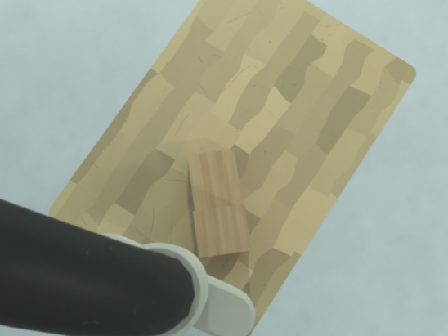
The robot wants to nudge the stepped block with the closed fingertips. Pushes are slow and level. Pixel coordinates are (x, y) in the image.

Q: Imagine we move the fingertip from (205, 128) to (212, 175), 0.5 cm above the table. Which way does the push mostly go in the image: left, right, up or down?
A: down

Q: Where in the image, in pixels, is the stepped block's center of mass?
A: (219, 216)

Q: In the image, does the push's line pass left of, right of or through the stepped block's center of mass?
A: Through it

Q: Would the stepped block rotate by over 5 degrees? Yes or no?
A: No
